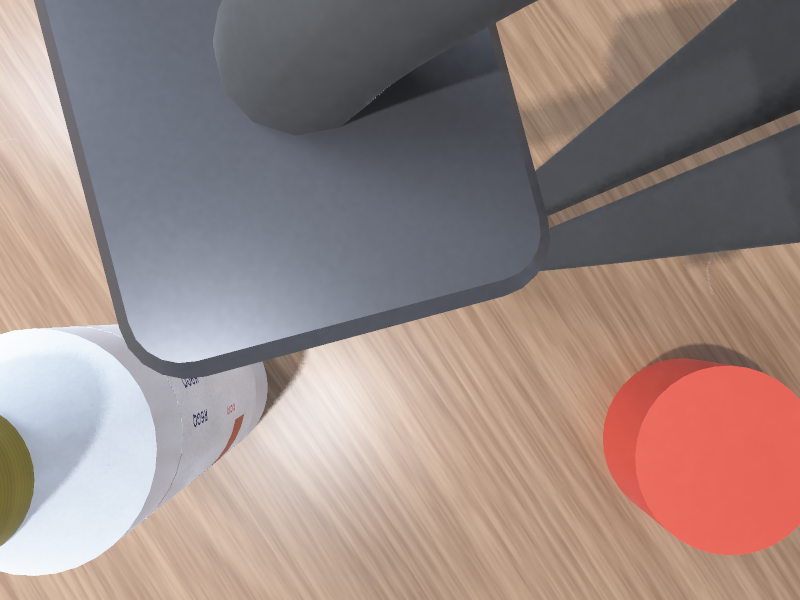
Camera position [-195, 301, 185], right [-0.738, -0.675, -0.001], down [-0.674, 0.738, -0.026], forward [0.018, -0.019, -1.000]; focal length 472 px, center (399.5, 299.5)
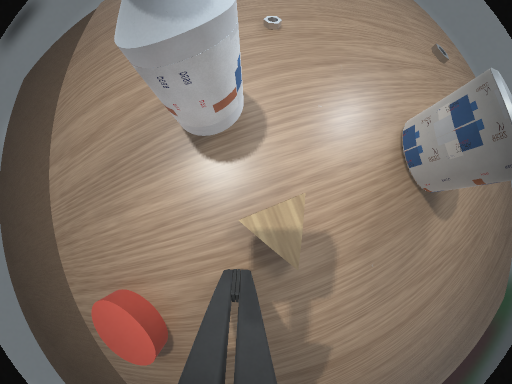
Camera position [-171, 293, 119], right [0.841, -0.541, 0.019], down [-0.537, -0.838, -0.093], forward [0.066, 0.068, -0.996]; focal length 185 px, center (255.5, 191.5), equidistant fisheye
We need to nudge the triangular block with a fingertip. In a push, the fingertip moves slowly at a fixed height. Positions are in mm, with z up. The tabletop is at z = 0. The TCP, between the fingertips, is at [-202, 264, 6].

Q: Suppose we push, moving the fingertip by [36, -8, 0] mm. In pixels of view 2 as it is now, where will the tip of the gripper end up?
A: [292, 252]

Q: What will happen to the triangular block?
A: It slides, and turns counterclockwise by about 25° (seen from above).
